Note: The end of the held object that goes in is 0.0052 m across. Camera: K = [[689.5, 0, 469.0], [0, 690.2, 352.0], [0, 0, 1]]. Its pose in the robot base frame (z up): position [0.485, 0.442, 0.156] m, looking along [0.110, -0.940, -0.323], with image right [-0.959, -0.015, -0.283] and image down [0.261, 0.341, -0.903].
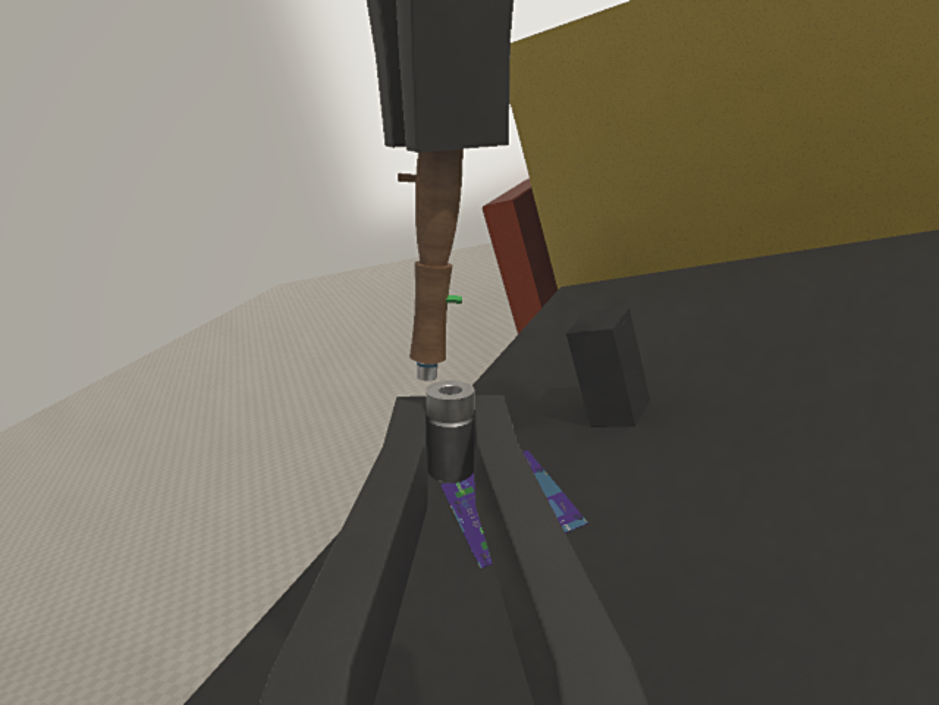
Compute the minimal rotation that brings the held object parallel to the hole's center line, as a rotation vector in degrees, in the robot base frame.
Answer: [-2, 4, -1]
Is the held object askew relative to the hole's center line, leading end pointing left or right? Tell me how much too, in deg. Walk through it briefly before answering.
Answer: Leading end at (426, 377)
50 mm back along its center line: (439, 173)
If it were straight, that would be at (421, 173)
The difference has a component of 17.5 px right
At about 4.37 px/mm, that's 17.5 / 4.37 = 4.0 mm
Its rear end leans asin(4.0 / 50) = 5° that way, so its leading end points left
So: 5 degrees left
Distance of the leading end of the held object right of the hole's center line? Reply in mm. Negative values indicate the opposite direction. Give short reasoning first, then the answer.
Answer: Leading end at (426, 377), hole at (450, 389)
Gap along the axis ≈ 2.8 mm
Pushed straight in, it lands at (426, 388)
Its miss has a component of 23.3 px left
Scale that way ≈ 3.96 px/mm
Offset = 23.3 / 3.96 = 5.9 mm
So: -5.9
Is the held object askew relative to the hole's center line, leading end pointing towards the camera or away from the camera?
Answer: Towards
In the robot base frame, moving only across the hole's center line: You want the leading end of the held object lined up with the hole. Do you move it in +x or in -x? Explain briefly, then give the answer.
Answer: Move right ≈ 5.9 mm, along [-0.96, -0.06, -0.28]
Move away from the camera ≈ -1.3 mm, along [0.06, -1.00, 0.02]
x: 5.9 × -0.96 + -1.3 × 0.06 = -5.7 mm
So: -x
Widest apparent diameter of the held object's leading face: 21 px
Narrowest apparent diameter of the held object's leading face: 7 px
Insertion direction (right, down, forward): [0.00, 0.94, 0.34]
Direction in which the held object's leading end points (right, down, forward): [-0.08, 0.95, 0.30]
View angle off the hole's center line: 67 degrees
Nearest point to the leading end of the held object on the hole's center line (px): (450, 379)
